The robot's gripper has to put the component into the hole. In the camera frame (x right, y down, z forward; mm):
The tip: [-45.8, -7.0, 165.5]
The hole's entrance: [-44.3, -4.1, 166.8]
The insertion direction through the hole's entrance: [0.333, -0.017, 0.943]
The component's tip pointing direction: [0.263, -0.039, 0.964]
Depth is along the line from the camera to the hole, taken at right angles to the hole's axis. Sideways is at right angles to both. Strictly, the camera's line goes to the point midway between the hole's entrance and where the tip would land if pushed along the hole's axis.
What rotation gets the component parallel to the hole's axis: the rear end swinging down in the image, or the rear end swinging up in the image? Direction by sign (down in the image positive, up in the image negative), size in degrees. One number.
-1
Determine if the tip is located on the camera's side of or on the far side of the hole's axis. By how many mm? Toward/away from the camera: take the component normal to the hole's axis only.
1.1 mm to the far side
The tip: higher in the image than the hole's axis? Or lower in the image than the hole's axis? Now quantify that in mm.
3.0 mm higher
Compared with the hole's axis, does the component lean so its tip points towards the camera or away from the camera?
away
